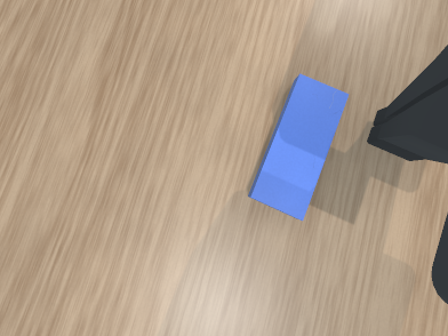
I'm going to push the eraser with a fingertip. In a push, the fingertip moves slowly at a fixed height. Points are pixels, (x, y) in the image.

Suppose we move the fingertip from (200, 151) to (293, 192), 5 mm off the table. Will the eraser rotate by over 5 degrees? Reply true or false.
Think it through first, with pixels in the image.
In the image, it goes mostly right.
The center of mass is at (298, 145).
The push's line passes below the center of mass.
Pushing right, below the center of mass, turns it counterclockwise.
Answer: true
